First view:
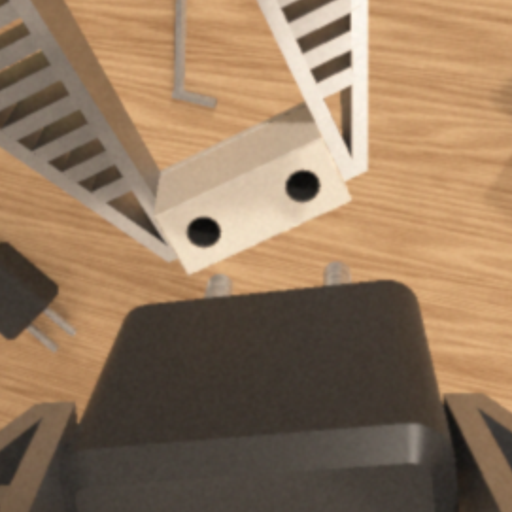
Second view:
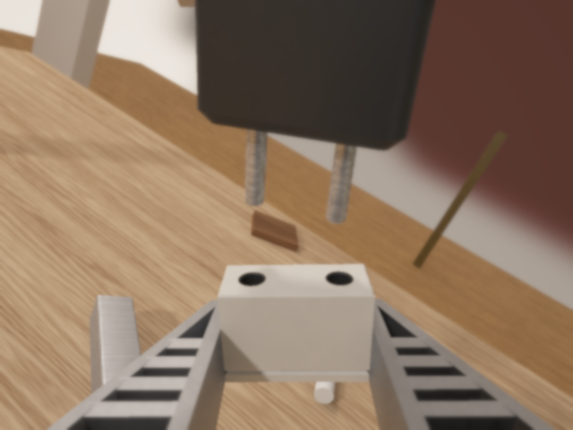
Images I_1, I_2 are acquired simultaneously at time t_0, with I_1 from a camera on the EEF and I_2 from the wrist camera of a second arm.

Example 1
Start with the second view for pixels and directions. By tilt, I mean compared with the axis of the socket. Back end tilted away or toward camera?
toward

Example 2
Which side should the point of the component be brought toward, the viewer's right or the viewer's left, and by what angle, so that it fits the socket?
The viewer's right, 5°

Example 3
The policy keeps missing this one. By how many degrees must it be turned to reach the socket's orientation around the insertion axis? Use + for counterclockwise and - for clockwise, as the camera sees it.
17°

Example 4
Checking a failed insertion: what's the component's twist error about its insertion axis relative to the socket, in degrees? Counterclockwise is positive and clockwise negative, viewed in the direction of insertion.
-17°

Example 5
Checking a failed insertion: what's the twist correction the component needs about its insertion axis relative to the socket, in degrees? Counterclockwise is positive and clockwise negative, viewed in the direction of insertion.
17°

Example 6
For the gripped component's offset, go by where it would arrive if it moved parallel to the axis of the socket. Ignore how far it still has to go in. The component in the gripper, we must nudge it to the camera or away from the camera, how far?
To the camera, 7.6 mm.

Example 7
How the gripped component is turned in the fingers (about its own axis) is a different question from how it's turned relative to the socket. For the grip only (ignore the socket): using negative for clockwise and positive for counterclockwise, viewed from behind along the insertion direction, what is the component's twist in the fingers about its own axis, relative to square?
7°

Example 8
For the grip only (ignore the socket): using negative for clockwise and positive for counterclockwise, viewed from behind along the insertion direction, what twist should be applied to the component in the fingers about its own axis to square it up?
-7°
